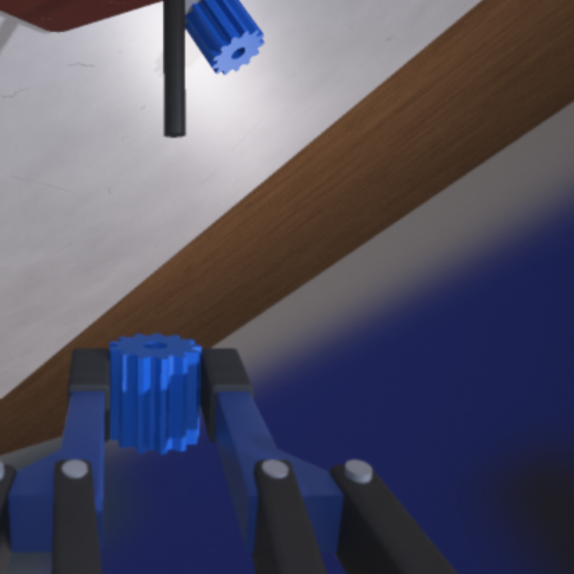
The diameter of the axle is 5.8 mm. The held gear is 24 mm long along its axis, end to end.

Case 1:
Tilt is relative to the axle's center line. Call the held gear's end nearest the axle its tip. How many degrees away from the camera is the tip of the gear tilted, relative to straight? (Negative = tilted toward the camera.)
-10°

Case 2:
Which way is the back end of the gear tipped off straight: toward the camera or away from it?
The back end is tipped away from the camera.

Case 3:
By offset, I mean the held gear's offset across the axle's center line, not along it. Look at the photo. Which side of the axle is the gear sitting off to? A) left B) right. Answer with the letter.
A

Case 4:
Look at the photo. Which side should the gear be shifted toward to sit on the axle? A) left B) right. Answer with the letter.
B

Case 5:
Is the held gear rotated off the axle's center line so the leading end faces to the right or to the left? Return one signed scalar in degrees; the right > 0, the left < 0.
1
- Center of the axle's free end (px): (174,135)
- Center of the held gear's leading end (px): (155,345)
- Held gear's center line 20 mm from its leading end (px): (153,420)
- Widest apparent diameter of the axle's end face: 22 px
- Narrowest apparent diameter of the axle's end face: 5 px
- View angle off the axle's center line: 78 deg
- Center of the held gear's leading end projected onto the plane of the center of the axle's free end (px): (154,135)
